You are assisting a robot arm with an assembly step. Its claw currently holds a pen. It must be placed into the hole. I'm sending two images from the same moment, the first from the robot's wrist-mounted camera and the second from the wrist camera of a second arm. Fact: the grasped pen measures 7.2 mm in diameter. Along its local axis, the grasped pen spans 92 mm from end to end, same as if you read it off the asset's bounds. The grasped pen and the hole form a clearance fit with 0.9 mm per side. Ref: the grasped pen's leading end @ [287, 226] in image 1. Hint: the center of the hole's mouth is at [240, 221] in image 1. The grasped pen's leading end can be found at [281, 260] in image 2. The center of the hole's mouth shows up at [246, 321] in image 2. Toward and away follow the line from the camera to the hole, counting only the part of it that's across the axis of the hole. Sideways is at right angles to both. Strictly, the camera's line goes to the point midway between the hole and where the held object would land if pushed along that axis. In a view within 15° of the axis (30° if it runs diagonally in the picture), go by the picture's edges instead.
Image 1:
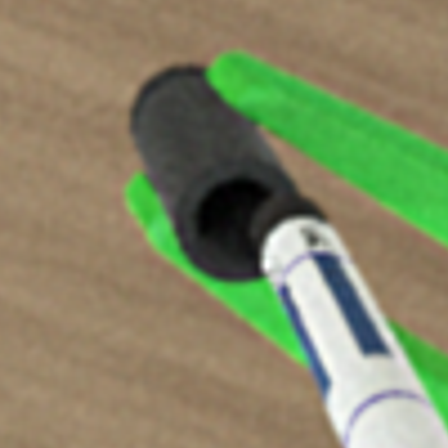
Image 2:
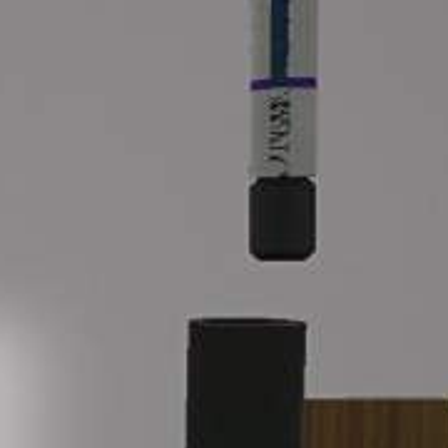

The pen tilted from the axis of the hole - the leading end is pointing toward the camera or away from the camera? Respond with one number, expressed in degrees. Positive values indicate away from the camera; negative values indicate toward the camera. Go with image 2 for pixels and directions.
0
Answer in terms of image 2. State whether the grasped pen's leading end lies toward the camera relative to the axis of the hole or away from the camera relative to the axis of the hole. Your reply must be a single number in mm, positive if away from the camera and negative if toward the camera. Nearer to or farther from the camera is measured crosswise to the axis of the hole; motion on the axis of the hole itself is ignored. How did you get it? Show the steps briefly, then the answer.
Image 2: leading end at [281, 260], hole at [246, 321]
Image 1: leading end at [287, 226], hole at [240, 221]
Let g be the gap along the axis, d the offset away from image 2's camera, and s the offset to the right in image 2
s ≈ 3.6 mm
In image 2 it looks 6.9 mm out along the axis: 1.0 g + 0.08 d = 6.9
In image 1 it looks 2.5 mm out along the axis: 0.32 g - 0.92 d - 0.22 s = 2.5
Solving: g = 7.0 mm, d = -1.1 mm
Answer: -1.1
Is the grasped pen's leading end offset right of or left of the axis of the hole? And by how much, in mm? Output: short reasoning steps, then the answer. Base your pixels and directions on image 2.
Leading end at [281, 260], hole at [246, 321]
Gap along the axis ≈ 7.0 mm
Pushed straight in, it lands at [279, 323]
Its miss has a component of 32.9 px right
Scale that way ≈ 9.13 px/mm
Offset = 32.9 / 9.13 = 3.6 mm
Answer: Right, 3.6 mm
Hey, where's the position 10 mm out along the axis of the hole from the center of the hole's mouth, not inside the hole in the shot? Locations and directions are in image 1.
[256, 251]
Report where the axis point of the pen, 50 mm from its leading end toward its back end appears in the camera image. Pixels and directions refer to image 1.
[387, 422]
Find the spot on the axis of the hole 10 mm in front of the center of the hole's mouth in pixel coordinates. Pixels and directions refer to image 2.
[249, 233]
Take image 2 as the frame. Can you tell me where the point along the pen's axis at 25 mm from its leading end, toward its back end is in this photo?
[284, 31]
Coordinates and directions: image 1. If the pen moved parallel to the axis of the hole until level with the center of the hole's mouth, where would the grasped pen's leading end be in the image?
[275, 205]
